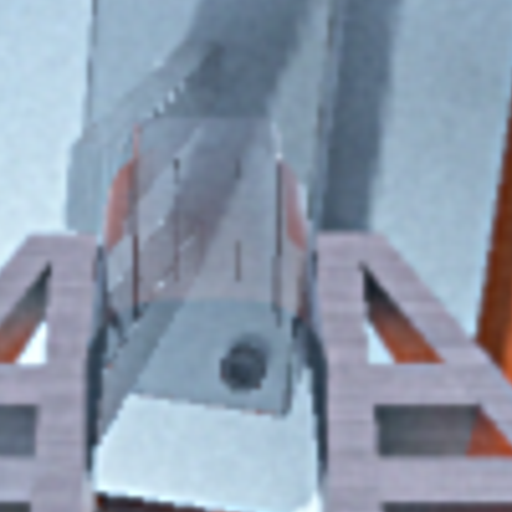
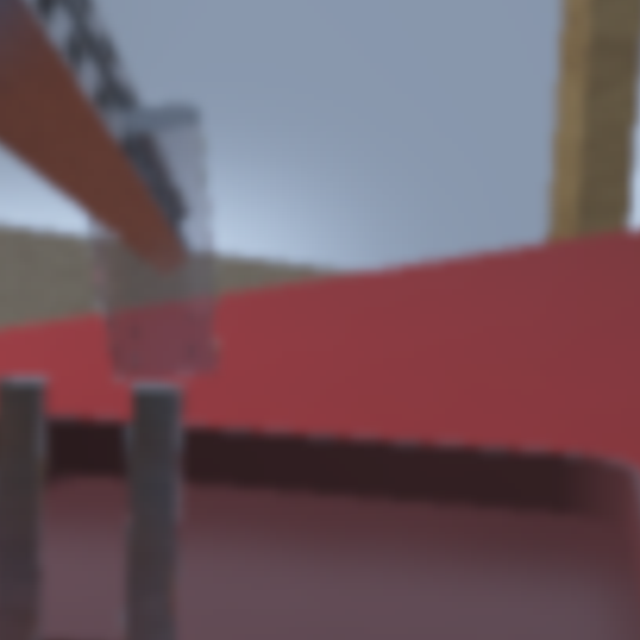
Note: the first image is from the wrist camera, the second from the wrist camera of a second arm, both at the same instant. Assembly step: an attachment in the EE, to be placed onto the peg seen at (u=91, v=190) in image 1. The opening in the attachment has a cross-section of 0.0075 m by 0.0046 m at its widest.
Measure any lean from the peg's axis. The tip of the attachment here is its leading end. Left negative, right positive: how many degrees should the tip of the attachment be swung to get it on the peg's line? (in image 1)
9.3°

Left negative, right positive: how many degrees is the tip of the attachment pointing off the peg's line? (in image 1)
-9.3°

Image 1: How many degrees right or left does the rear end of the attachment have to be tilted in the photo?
9.3° left.

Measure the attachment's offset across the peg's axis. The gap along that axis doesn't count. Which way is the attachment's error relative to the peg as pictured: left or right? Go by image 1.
Right

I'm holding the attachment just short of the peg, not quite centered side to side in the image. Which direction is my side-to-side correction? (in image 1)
Leftward.

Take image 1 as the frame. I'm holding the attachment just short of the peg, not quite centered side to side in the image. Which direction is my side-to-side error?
Rightward.

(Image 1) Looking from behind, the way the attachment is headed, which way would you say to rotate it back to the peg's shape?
Clockwise.

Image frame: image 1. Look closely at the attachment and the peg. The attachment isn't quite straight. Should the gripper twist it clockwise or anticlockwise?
clockwise

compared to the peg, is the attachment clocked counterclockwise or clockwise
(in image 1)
counterclockwise

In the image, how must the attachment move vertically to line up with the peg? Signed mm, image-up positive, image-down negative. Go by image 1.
-1 mm

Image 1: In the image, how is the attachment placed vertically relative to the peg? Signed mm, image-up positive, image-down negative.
+1 mm

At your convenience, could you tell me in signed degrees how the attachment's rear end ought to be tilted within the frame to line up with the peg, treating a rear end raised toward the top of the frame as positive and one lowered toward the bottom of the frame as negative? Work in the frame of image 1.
+7.9°
